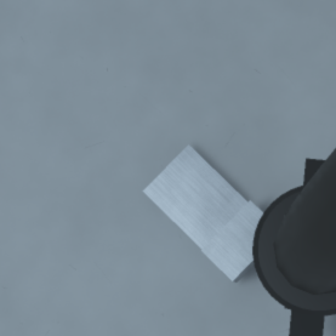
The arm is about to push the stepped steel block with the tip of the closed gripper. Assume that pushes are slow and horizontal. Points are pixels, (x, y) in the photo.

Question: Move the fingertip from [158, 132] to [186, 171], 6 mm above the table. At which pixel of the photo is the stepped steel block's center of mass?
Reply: [228, 228]

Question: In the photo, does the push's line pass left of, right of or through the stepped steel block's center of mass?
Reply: Through it

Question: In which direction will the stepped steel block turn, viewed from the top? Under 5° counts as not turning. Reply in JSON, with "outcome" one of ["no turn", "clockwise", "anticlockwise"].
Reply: {"outcome": "no turn"}
